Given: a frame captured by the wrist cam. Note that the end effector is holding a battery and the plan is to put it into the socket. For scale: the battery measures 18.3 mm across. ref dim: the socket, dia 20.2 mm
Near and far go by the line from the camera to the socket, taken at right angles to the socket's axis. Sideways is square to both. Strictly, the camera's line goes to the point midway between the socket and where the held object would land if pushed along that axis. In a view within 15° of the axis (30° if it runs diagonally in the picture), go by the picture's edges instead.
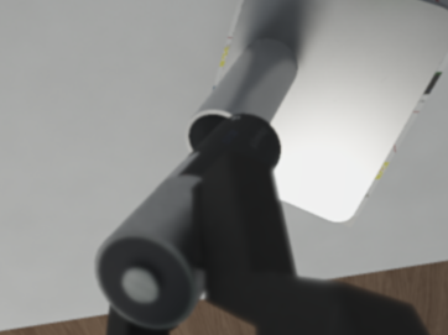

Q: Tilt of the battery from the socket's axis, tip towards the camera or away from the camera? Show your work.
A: If it were straight, the battery would be seen about 36° from end-on
It's seen about 25° from end-on
Its tail end leans 36 - 25 = 11° towards the camera, so its tip points away from the camera
Answer: away
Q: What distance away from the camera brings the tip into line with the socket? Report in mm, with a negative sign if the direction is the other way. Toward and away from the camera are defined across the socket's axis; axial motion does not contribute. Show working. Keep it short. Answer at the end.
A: Tip at (246, 147), socket at (218, 142)
Gap along the axis ≈ 22.9 mm
Pushed straight in, it lands at (270, 105)
Its miss has a component of 58.1 px towards the camera
Scale that way ≈ 2.79 px/mm
Offset = 58.1 / 2.79 = 20.8 mm
Answer: 20.8
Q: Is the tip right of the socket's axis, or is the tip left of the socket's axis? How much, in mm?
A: 7.4 mm right
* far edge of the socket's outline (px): (205, 163)
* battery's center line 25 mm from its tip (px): (217, 185)
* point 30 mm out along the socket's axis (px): (181, 198)
